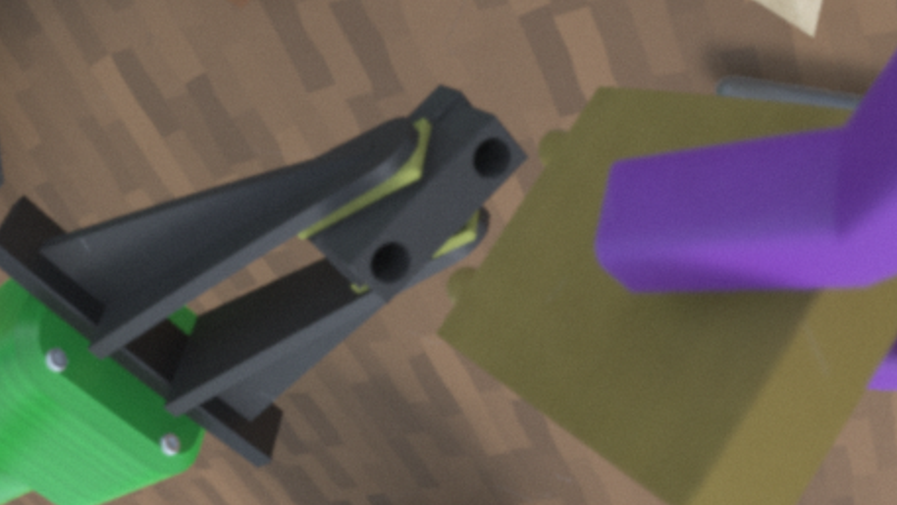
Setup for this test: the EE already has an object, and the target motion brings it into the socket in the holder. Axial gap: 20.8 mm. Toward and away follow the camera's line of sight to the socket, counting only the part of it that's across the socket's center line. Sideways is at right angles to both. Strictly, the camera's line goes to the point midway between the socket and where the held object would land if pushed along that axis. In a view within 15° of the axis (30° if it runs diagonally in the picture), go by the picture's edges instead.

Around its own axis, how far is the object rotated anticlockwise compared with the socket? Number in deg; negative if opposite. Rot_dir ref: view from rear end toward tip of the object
11
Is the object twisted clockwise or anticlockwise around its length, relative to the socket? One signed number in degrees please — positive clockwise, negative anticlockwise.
-11
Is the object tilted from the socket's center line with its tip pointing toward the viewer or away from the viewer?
Away
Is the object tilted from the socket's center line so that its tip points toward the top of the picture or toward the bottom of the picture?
Down
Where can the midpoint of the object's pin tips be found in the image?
(509, 216)
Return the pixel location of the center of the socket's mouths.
(441, 209)
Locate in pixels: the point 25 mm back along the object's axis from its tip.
(593, 247)
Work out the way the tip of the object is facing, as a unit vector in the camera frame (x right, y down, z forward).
[-0.46, -0.26, 0.85]
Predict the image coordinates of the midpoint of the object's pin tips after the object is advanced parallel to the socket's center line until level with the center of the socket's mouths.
(451, 184)
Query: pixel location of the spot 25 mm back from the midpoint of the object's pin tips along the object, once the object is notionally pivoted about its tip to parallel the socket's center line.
(602, 267)
